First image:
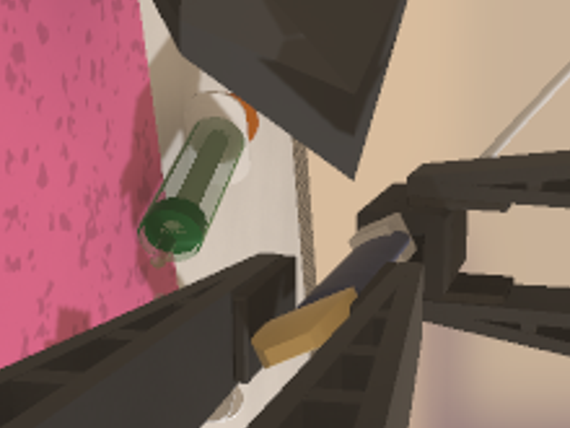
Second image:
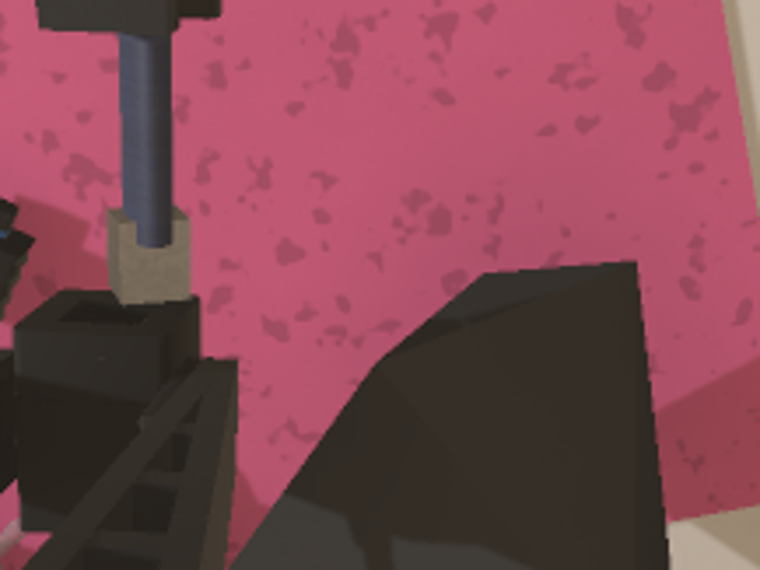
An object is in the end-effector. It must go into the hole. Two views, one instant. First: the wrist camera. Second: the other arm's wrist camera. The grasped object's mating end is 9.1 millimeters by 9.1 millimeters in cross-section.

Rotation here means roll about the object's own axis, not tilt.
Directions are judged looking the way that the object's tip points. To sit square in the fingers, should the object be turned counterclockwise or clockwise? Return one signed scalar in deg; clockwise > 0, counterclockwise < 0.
26

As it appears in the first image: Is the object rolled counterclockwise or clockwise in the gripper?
Counterclockwise
